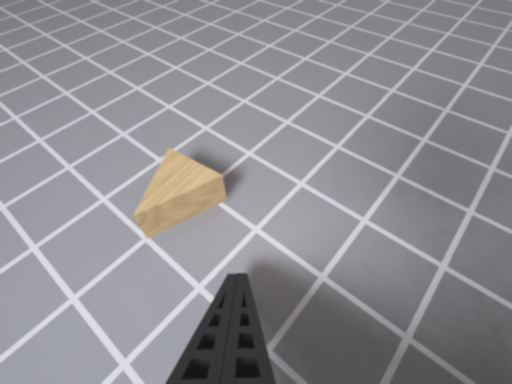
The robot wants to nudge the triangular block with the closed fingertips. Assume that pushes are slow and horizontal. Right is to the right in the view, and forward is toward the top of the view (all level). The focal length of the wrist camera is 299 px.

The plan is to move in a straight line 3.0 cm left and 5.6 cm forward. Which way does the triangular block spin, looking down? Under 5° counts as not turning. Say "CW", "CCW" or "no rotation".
CCW

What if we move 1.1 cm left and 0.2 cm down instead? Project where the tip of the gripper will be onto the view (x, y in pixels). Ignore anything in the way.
[212, 291]

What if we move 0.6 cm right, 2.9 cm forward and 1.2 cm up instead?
[252, 212]
